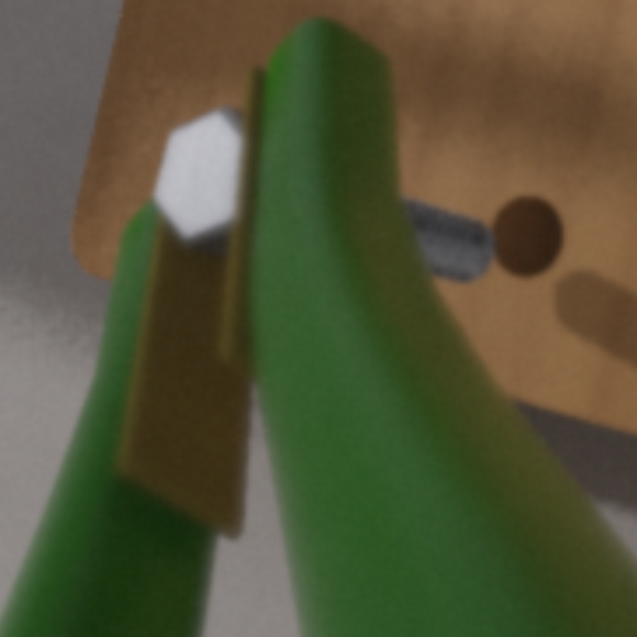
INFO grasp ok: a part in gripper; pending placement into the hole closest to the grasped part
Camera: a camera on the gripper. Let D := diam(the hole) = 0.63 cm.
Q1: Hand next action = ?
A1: Tilt the part's tail end 2.9° down in the image and 4.1° closer to the camera, pivoting on its tip. Move the part 1.9 mm up in the image and 1.6 mm closer to the camera. Then push it straight in.
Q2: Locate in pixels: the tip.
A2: [468, 251]
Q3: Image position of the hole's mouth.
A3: [526, 236]
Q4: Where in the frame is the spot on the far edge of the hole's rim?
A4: [490, 229]
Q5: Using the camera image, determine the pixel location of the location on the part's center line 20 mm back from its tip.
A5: [303, 203]
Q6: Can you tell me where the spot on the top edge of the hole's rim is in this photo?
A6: [534, 195]
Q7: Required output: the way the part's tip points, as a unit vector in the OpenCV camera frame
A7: [0.60, 0.22, 0.77]
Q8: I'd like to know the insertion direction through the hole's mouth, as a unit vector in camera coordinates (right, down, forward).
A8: [0.55, 0.16, 0.82]
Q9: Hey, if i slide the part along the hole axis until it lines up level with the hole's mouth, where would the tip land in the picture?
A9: [502, 257]
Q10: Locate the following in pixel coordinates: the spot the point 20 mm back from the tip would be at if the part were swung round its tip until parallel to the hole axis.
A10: [317, 222]
